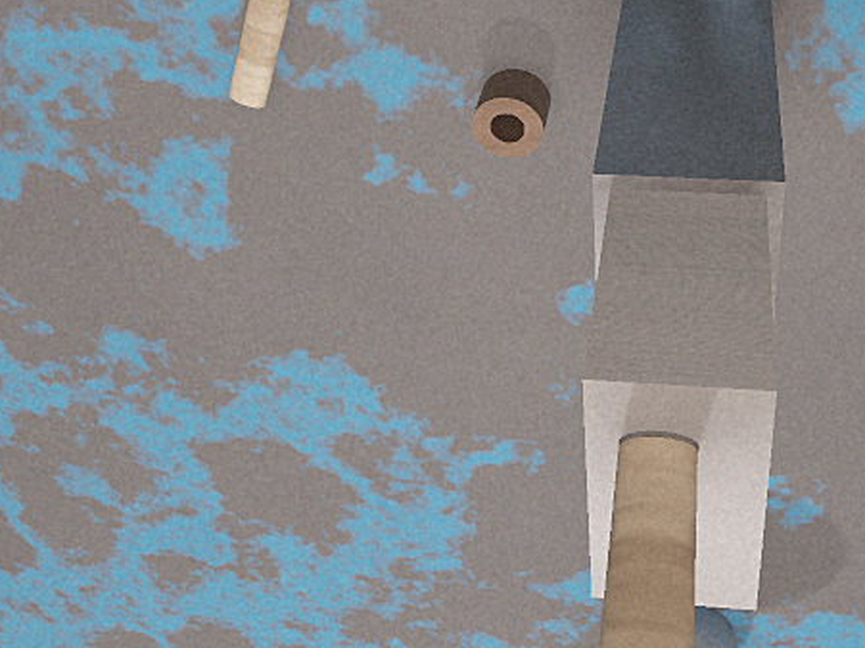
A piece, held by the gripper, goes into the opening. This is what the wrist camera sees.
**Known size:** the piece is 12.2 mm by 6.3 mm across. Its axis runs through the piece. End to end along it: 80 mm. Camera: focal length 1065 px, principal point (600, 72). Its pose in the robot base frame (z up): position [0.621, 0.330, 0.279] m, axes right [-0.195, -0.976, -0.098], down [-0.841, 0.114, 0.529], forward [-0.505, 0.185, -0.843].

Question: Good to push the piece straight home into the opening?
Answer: Yes. It's lined up and straight, so slide it straight in.
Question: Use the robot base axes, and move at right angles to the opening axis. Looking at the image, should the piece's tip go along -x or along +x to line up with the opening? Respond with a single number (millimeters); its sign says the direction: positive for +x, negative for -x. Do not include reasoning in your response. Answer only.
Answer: +0.1
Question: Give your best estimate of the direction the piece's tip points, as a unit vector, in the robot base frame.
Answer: [0.00, 0.00, -1.00]
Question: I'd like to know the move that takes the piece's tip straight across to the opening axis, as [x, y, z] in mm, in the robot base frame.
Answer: [0.1, -0.1, 0.0]
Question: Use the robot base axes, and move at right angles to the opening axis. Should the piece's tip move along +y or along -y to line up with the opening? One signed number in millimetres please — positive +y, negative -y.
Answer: -0.1
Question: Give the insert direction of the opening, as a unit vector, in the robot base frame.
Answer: [0.00, 0.00, -1.00]
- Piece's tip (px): (658, 446)
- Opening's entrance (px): (658, 445)
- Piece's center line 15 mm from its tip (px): (653, 533)
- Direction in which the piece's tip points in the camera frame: [0.09, -0.53, 0.84]
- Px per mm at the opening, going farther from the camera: 4.3
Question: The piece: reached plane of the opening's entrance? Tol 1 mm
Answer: Yes
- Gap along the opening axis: 0.2 mm
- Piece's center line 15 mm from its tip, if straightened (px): (652, 533)
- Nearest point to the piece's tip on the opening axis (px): (658, 446)
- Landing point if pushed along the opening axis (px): (658, 445)
